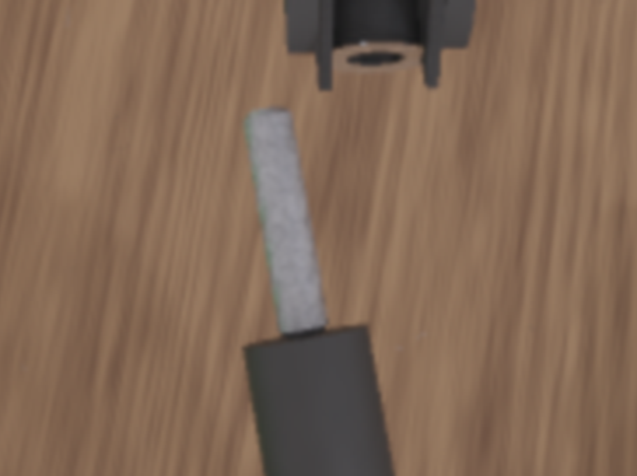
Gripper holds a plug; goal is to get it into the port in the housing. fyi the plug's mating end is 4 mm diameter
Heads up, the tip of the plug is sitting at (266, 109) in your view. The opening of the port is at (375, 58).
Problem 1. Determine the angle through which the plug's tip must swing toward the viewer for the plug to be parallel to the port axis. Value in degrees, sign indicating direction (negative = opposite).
-7

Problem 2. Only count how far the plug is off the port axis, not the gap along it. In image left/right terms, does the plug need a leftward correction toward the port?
No

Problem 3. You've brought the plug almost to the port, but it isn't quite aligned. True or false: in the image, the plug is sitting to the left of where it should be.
True

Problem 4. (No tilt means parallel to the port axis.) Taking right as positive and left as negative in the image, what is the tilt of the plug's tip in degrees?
-8°
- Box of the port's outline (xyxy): [345, 50, 405, 65]
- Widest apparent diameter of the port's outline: 60 px
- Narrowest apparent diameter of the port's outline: 15 px
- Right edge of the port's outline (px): (405, 57)
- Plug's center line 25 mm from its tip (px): (320, 425)
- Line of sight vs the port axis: 76°
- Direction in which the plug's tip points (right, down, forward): [-0.17, -0.98, 0.11]
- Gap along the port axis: 0.0032 m
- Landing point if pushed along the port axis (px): (264, 69)
